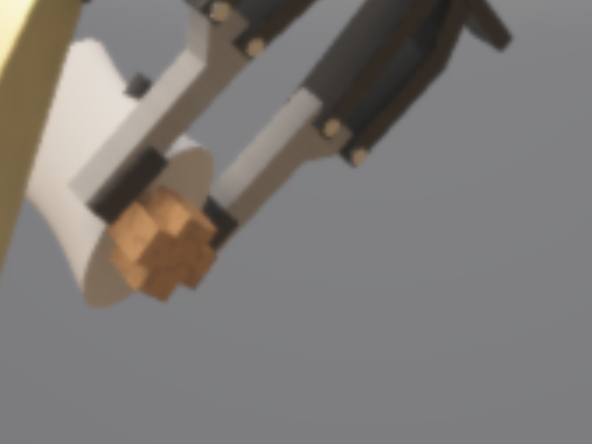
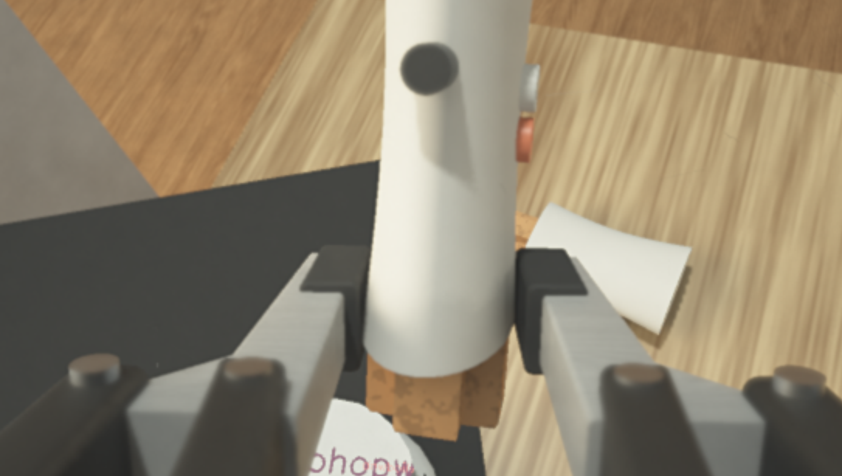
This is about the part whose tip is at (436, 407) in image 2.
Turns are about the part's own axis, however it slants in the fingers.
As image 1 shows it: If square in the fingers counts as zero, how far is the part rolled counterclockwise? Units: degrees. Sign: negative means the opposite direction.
9

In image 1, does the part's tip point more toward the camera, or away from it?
Toward
